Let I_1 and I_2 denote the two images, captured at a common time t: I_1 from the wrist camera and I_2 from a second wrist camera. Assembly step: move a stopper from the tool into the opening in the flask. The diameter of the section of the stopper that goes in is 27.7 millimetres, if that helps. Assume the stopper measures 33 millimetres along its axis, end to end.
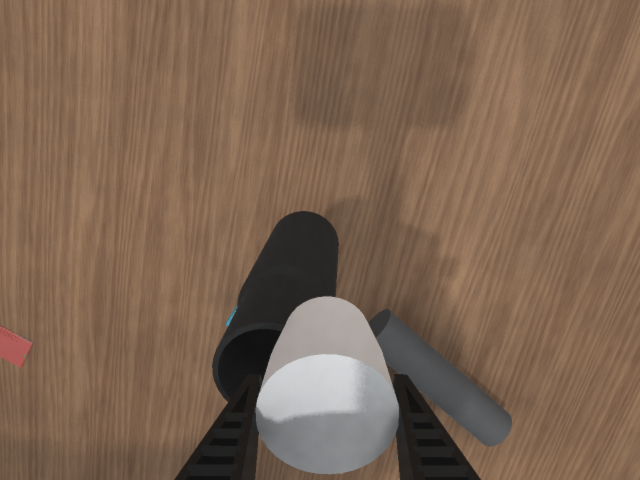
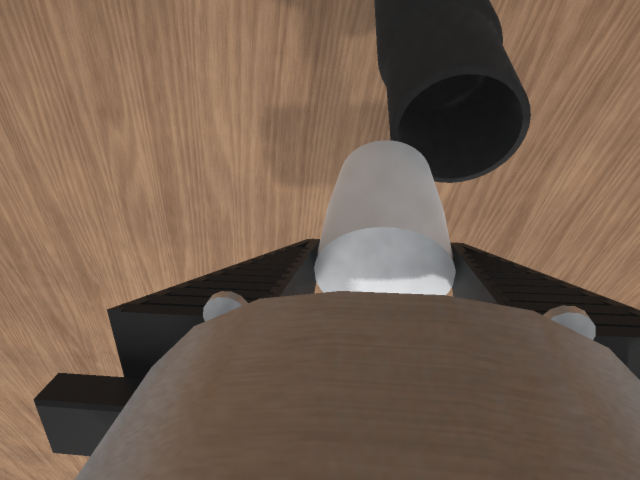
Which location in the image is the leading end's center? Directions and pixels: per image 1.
[327, 335]
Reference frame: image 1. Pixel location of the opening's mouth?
[267, 373]
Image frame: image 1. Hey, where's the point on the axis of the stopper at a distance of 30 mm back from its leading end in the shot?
[327, 407]
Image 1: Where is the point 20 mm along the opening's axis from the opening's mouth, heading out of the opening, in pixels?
[253, 421]
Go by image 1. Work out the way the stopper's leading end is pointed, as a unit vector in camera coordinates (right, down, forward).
[0.01, -0.31, 0.95]
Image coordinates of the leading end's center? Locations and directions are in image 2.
[384, 177]
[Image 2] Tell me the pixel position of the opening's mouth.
[458, 131]
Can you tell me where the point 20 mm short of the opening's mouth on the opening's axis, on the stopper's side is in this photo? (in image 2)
[472, 185]
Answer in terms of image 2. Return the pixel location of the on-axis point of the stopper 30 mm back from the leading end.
[383, 265]
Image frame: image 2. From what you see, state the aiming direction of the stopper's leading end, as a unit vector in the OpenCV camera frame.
[0.11, -0.72, 0.68]
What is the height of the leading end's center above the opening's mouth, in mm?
0.7 mm
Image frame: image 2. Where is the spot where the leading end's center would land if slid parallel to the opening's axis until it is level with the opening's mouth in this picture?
[384, 176]
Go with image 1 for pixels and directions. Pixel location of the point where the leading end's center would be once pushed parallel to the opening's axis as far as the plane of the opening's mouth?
[327, 334]
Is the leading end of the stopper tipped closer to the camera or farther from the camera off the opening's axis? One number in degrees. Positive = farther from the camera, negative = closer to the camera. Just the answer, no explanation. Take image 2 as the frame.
0.7
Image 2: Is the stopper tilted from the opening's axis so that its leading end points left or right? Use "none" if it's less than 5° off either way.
none
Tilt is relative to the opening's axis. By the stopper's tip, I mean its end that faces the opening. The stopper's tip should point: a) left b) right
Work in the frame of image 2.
a
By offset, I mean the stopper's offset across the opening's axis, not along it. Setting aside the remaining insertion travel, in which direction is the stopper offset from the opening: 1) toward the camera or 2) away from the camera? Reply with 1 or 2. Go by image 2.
2
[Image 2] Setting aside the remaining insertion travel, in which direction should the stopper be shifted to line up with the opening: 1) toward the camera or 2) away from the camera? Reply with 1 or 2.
1
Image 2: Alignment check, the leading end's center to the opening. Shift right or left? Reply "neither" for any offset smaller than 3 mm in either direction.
Right
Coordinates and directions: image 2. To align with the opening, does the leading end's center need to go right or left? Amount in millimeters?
Right, 19.2 mm
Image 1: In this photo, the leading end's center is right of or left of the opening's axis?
Right
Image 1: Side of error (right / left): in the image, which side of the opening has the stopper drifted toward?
Right
